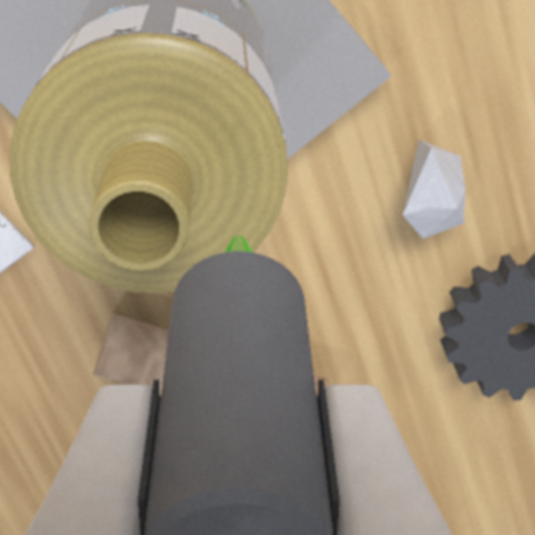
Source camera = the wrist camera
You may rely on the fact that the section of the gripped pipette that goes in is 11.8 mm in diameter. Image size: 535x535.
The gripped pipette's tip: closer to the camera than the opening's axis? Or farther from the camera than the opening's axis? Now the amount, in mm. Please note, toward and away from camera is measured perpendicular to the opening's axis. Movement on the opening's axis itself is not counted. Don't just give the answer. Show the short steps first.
Tip at (238, 241), opening at (138, 227)
Gap along the axis ≈ 0.2 mm
Pushed straight in, it lands at (238, 240)
Its miss has a component of 6.1 px farther from the camera
Scale that way ≈ 5.45 px/mm
Offset = 6.1 / 5.45 = 1.1 mm
Answer: 1.1 mm farther
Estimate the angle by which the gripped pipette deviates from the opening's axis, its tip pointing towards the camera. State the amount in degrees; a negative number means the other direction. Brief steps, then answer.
Tip at (238, 241)
50 mm back along its center line: (238, 481)
If it were straight, that would be at (248, 458)
The difference has a component of 24.8 px farther from the camera
At about 7.18 px/mm, that's 24.8 / 7.18 = 3.5 mm
Its back end leans asin(3.5 / 50) = 4° that way, so its tip points closer to the camera
Answer: 4
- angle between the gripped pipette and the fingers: 0°
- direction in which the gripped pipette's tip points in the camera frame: [0.00, -0.43, 0.90]
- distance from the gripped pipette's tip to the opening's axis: 16.4 mm
